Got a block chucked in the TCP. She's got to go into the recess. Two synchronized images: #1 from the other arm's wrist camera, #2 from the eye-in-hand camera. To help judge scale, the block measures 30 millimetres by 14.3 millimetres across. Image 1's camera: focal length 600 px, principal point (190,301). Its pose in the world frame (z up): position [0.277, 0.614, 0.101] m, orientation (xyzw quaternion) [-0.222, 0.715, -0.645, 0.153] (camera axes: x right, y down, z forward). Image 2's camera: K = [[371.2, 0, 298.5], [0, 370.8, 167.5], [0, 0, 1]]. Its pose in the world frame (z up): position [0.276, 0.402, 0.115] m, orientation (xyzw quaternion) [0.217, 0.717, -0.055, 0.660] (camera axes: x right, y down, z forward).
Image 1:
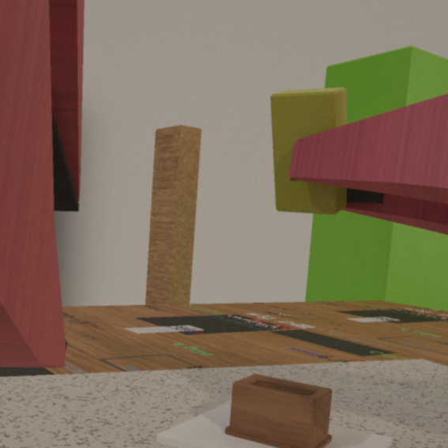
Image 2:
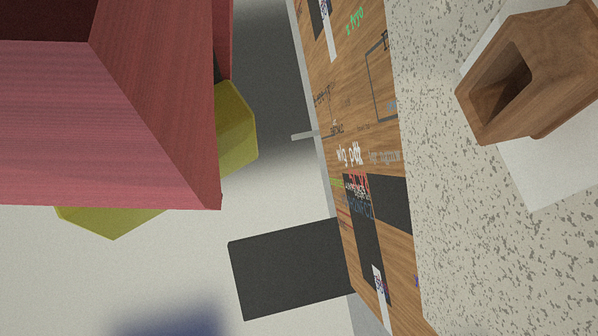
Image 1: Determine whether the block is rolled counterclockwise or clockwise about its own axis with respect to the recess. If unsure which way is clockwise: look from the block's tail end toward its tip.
Clockwise
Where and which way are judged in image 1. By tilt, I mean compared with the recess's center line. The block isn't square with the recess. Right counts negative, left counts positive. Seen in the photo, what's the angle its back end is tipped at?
6°
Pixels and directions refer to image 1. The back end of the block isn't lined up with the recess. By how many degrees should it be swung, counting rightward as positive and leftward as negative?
+6°
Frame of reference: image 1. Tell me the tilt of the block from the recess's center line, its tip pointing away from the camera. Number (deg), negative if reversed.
19
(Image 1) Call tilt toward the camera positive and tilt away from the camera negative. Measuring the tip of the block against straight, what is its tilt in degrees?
-19°
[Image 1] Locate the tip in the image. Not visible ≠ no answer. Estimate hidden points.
(310,209)
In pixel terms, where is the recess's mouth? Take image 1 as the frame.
(282,385)
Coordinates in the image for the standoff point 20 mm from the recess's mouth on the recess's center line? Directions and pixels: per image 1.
(286,345)
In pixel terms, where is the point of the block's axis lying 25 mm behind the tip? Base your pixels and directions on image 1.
(309,155)
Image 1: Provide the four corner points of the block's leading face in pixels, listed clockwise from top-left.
(277,211), (288,204), (344,207), (334,215)
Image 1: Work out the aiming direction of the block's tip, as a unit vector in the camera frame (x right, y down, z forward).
[0.11, 0.91, 0.41]
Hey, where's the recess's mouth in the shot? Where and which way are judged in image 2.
(493,88)
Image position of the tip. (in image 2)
(246,121)
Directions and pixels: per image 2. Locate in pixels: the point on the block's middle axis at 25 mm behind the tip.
(171,161)
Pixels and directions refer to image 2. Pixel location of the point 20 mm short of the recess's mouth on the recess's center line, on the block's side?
(439,98)
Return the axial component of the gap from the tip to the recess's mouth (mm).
85.2
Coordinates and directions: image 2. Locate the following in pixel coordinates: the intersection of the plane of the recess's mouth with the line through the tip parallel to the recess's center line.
(497,72)
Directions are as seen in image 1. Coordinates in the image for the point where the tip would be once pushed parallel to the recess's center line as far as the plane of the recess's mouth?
(294,386)
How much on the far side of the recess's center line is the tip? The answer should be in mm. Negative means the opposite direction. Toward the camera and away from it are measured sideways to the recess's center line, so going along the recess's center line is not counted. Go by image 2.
-3.1
